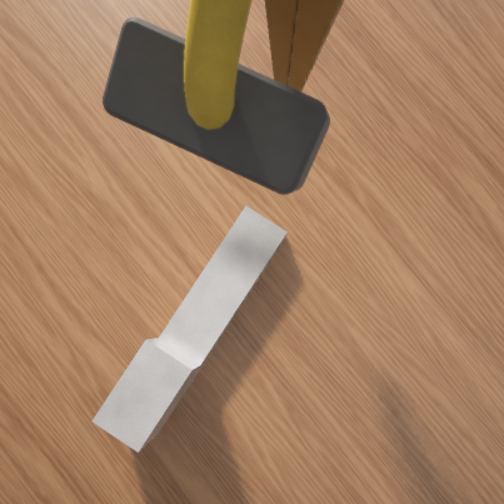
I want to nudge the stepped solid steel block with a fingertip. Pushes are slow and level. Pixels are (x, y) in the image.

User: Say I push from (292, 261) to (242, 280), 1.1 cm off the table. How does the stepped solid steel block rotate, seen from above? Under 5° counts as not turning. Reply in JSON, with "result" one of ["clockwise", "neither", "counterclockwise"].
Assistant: {"result": "counterclockwise"}
